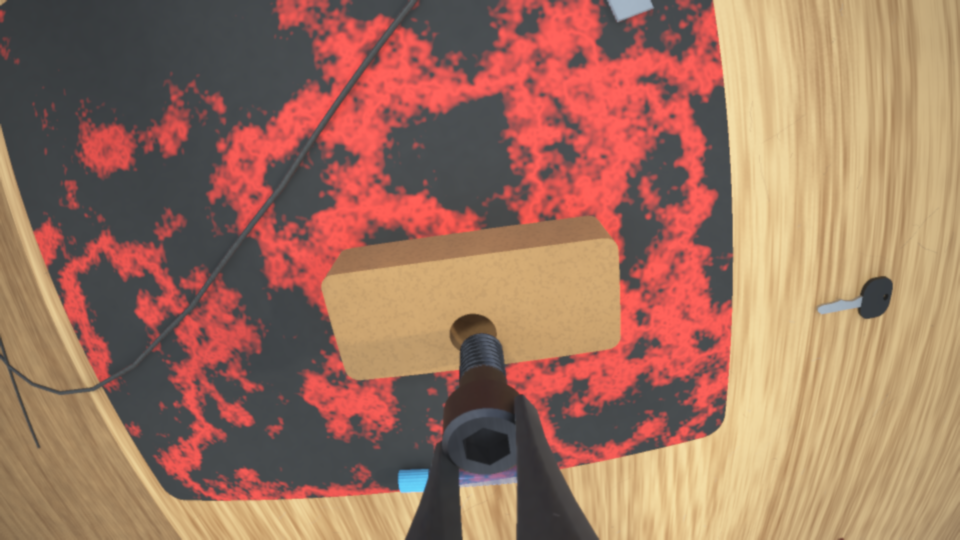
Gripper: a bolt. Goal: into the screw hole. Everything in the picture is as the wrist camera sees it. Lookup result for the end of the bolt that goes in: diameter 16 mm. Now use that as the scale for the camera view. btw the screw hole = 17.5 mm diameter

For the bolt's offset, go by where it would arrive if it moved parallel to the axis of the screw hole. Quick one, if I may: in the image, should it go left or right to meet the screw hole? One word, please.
left
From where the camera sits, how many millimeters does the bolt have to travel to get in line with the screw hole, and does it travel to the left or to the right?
3 mm, to the left
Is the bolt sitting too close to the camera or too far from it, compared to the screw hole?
Too far
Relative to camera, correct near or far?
Near
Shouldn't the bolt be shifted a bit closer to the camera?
Yes
